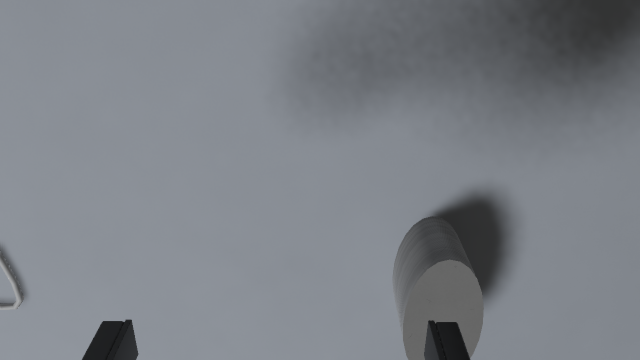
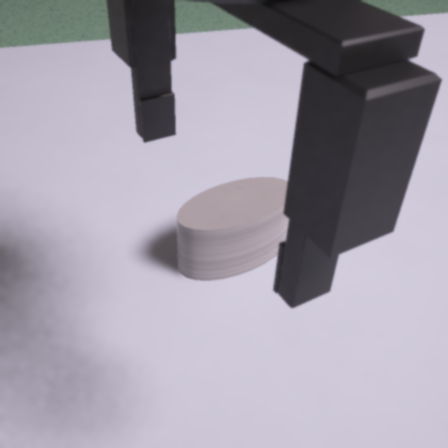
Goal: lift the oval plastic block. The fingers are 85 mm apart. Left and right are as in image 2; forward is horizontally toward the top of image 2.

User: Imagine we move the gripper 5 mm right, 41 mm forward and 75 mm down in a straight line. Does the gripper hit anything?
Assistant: Yes
